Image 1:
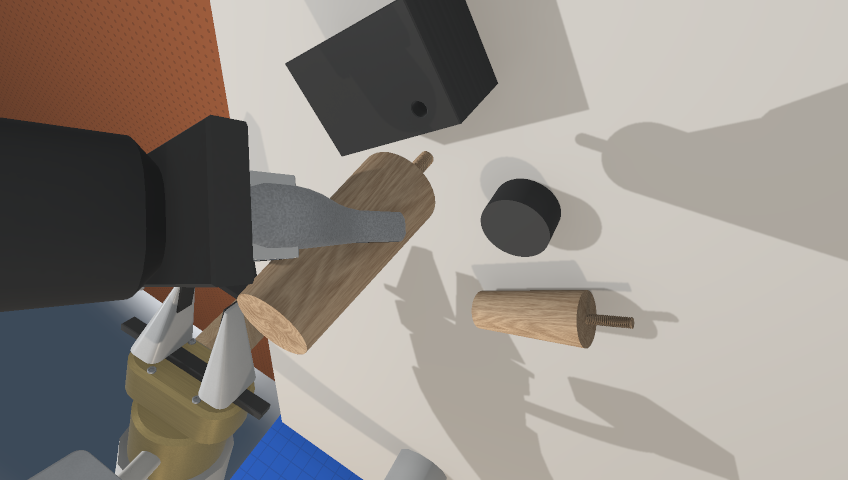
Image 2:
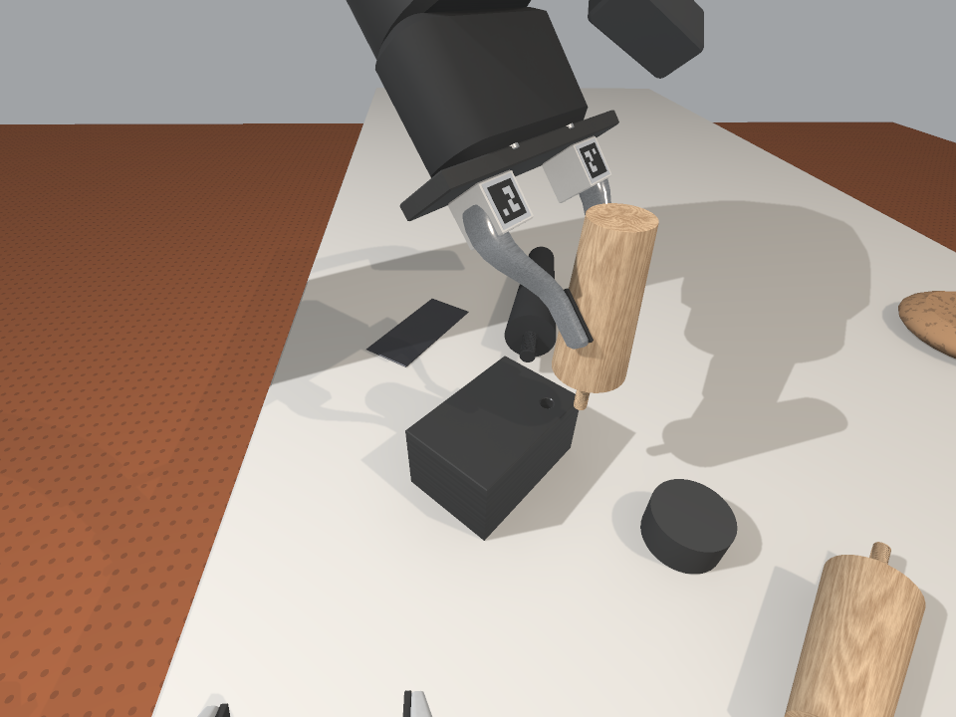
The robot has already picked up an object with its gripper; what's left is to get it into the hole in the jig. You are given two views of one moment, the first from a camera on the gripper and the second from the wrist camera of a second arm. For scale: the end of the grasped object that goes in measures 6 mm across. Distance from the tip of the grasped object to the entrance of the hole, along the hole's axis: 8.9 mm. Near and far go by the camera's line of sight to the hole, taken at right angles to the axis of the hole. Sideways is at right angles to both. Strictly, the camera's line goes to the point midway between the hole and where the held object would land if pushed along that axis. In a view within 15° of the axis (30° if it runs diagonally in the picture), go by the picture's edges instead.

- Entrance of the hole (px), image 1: (419, 109)
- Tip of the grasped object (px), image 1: (427, 157)
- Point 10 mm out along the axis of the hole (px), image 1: (406, 121)
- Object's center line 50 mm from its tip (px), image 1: (354, 236)
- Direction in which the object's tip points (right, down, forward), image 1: [0.48, -0.62, 0.62]
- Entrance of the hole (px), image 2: (546, 402)
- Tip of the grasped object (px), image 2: (579, 405)
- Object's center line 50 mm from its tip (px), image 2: (600, 313)
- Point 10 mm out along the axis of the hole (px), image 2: (549, 387)
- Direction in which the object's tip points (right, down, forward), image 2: [-0.02, 0.77, 0.64]
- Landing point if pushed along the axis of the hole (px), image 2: (576, 419)
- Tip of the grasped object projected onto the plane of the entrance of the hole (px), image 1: (437, 146)

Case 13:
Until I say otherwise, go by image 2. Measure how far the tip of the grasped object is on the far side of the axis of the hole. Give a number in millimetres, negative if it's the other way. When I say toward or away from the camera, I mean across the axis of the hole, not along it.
-6.9

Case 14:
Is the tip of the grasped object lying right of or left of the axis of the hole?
Right

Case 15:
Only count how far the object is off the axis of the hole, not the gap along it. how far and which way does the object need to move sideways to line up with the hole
15.1 mm left
